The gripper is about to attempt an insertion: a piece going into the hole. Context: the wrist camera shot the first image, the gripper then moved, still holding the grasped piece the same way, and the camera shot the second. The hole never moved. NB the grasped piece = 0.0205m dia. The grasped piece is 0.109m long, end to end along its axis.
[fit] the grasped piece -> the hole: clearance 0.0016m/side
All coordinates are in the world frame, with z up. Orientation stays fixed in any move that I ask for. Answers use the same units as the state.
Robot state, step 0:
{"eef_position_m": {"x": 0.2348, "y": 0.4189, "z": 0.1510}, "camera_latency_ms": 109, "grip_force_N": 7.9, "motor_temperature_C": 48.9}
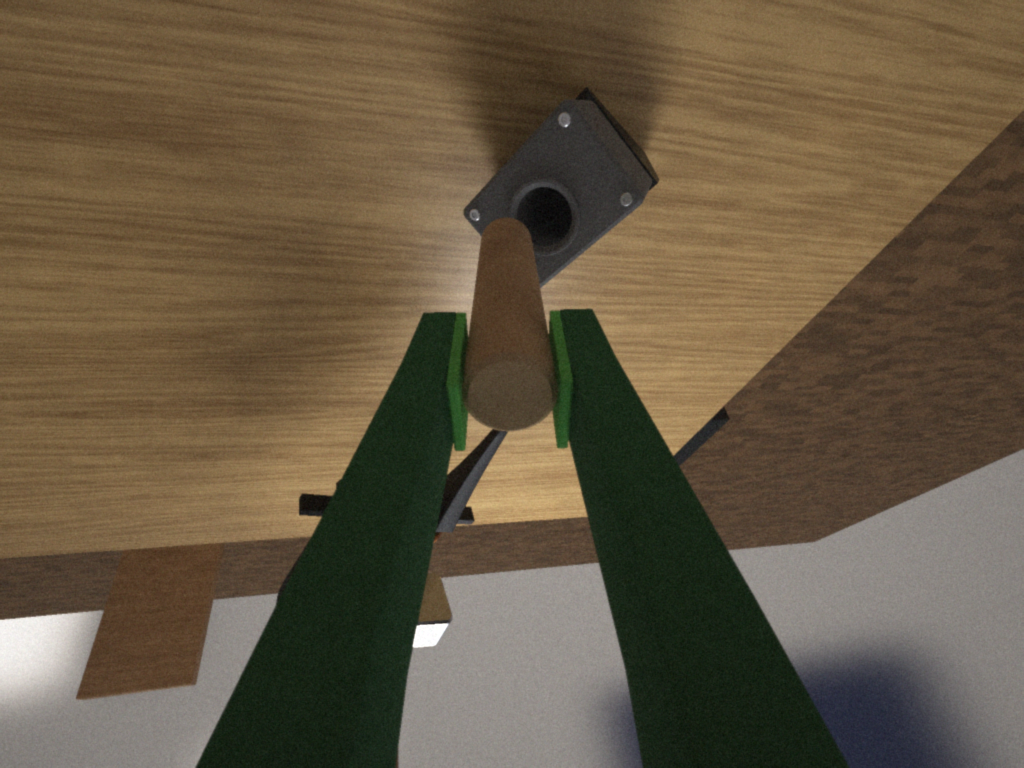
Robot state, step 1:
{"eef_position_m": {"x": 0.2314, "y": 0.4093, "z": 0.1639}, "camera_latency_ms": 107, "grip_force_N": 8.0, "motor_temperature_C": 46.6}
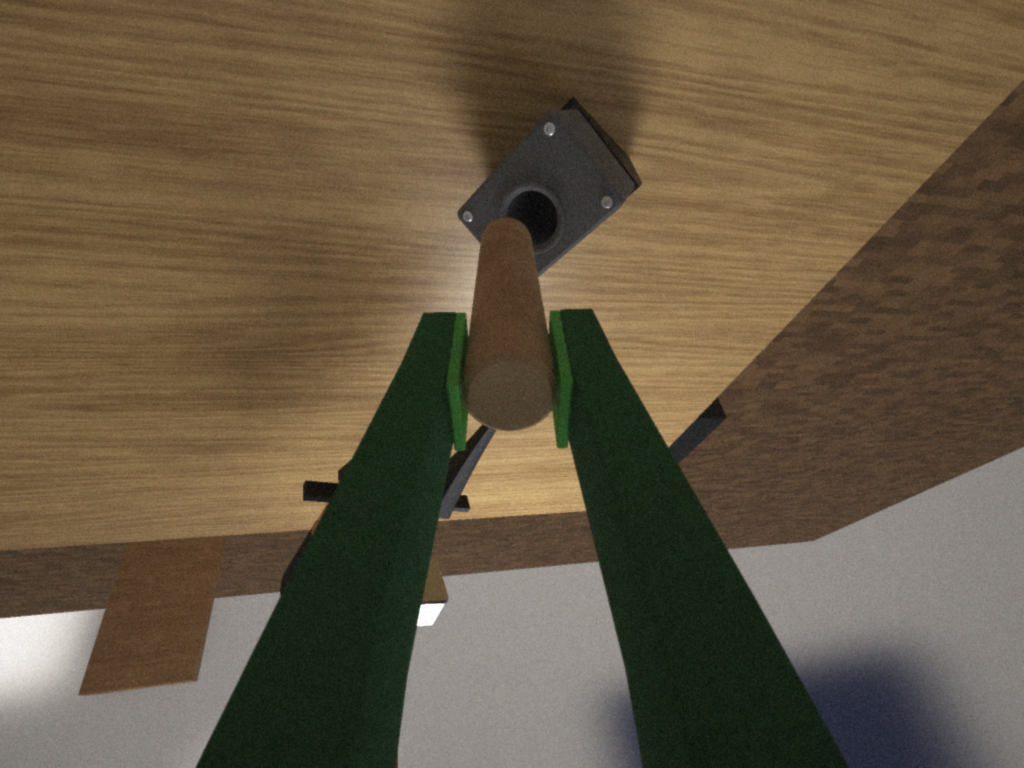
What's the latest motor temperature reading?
46.6 C
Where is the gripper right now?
{"x": 0.2314, "y": 0.4093, "z": 0.1639}
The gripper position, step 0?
{"x": 0.2348, "y": 0.4189, "z": 0.1510}
